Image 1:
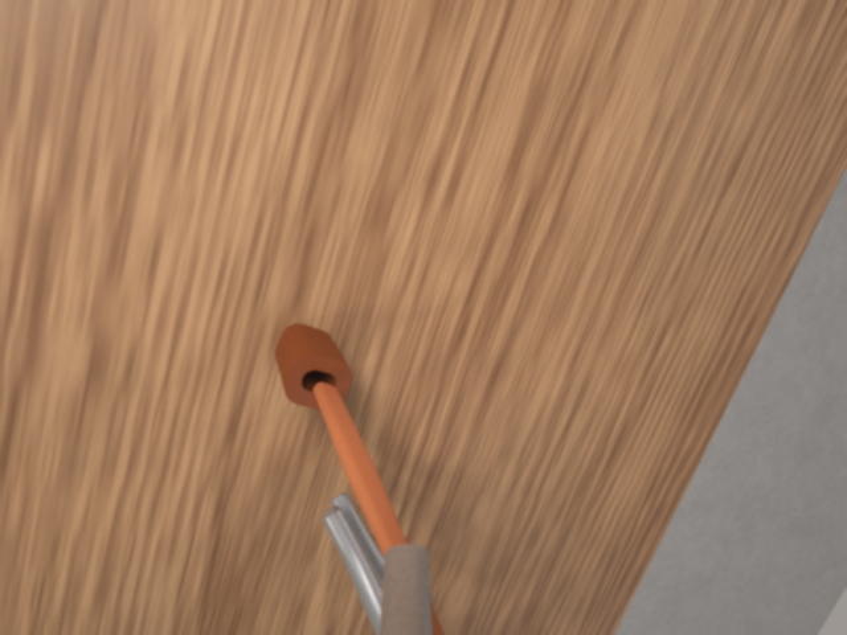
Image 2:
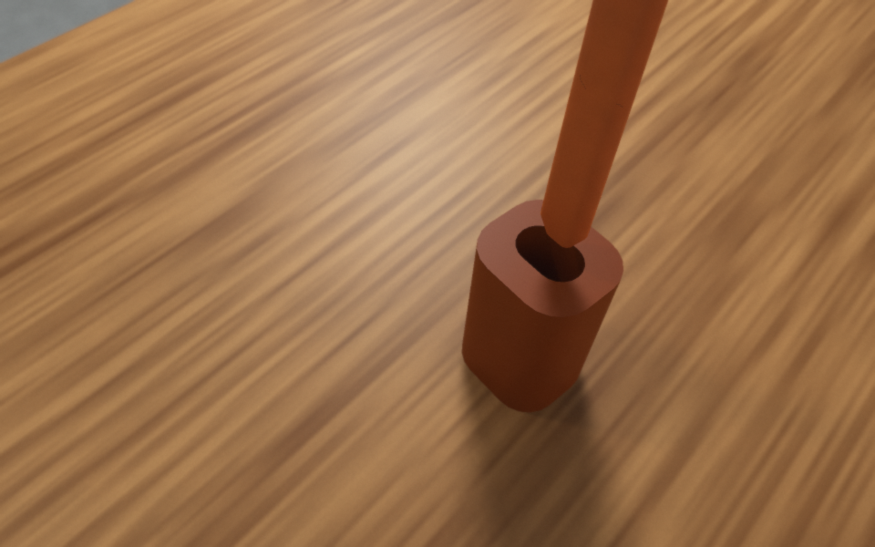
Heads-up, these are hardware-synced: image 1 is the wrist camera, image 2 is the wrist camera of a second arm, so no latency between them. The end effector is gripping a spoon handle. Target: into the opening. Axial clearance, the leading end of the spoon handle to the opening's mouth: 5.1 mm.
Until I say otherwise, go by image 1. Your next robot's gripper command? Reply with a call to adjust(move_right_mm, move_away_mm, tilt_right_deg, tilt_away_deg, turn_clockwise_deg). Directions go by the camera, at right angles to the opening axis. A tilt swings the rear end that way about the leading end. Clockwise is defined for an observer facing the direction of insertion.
adjust(-1.0, 0.1, 0, 0, 0)
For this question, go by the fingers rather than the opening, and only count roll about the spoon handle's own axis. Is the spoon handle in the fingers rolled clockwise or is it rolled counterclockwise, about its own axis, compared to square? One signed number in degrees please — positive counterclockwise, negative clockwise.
-31
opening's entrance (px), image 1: x=319, y=382
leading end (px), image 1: x=323, y=386
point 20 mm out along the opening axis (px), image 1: x=328, y=405
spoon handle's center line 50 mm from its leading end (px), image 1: x=354, y=456
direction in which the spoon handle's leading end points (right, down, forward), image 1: [-0.38, -0.31, 0.87]
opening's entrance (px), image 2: x=549, y=253
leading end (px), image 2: x=560, y=236
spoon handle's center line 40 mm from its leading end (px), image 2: x=613, y=56
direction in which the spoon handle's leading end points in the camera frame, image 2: [-0.05, 0.59, 0.81]
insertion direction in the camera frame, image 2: [-0.05, 0.59, 0.81]
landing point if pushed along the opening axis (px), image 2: x=555, y=253
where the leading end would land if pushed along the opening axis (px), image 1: x=321, y=381
